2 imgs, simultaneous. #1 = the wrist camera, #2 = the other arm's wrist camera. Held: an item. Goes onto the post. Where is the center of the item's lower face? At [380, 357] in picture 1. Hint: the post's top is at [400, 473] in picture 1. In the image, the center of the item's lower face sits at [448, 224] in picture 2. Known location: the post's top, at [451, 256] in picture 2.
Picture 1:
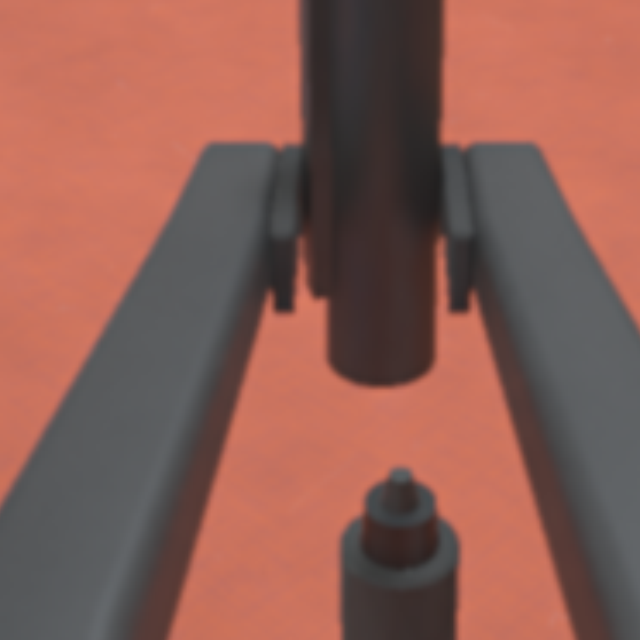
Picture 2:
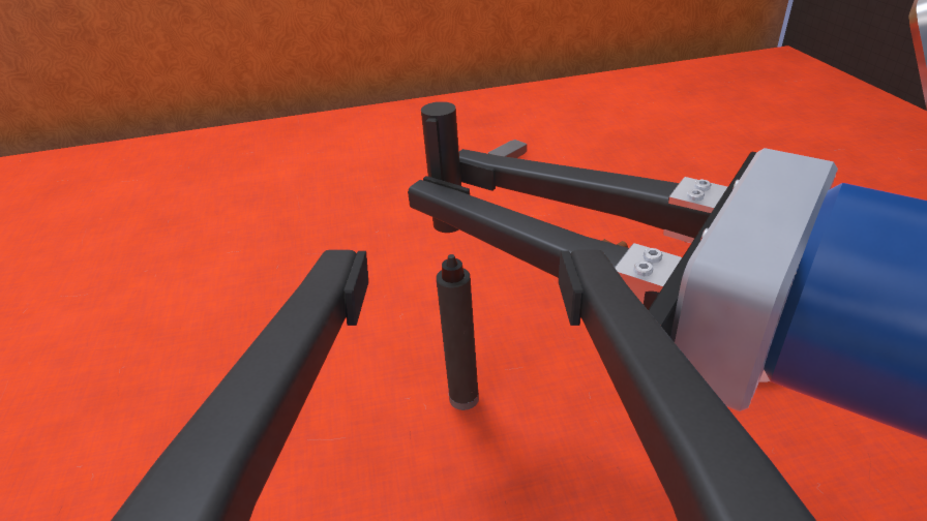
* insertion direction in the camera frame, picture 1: [0.00, 0.89, 0.45]
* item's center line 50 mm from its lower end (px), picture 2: [439, 122]
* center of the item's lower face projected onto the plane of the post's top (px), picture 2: [451, 260]
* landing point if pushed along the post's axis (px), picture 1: [380, 485]
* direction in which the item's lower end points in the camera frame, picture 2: [0.06, 0.80, 0.60]

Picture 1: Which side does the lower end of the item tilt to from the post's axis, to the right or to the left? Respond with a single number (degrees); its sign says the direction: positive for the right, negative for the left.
0
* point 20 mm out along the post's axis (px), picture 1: [402, 351]
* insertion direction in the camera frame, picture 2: [0.06, 0.80, 0.60]
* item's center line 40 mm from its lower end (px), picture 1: [382, 69]
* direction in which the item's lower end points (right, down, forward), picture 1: [0.00, 0.89, 0.45]

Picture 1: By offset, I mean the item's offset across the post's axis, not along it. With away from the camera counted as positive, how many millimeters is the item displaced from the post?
-2.5 mm
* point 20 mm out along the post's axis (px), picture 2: [448, 221]
